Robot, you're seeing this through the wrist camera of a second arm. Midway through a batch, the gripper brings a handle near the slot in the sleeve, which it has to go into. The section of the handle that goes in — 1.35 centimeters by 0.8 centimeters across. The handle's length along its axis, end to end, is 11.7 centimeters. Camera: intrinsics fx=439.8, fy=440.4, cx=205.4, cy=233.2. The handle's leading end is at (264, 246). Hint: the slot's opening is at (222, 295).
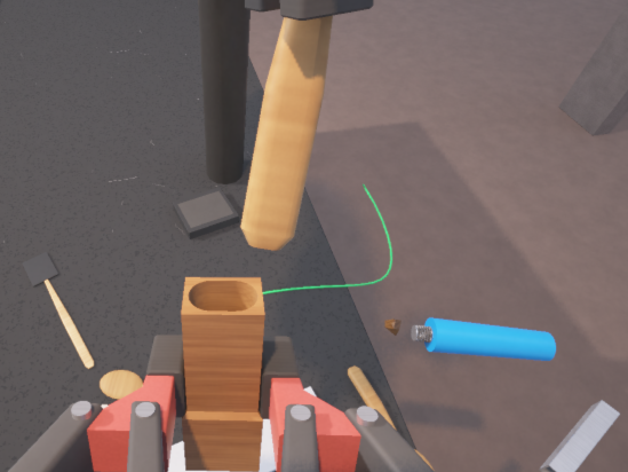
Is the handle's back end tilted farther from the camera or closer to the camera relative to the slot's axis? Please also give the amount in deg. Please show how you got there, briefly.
If it were straight, the handle would be seen about 57° from end-on
It's seen about 75° from end-on
Its back end leans 75 - 57 = 18° farther from the camera, so its leading end points closer to the camera
=> 18° farther

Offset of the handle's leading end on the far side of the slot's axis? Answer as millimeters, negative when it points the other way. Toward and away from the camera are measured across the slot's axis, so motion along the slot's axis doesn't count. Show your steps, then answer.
Leading end at (264, 246), slot at (222, 295)
Gap along the axis ≈ 9.2 mm
Pushed straight in, it lands at (262, 275)
Its miss has a component of 21.5 px farther from the camera
Scale that way ≈ 2.45 px/mm
Offset = 21.5 / 2.45 = 8.8 mm
=> 8.8

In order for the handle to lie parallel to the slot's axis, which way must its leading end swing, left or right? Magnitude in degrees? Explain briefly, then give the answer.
Leading end at (264, 246)
30 mm back along its center line: (287, 125)
If it were straight, that would be at (271, 130)
The difference has a component of 18.4 px right
At about 4.47 px/mm, that's 18.4 / 4.47 = 4.1 mm
Its back end leans asin(4.1 / 30) = 8° that way, so its leading end points left
=> 8° right
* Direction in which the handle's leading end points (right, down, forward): [-0.15, 0.96, 0.26]
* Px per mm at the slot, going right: 4.0
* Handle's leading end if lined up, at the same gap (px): (223, 265)
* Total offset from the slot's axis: 13.3 mm
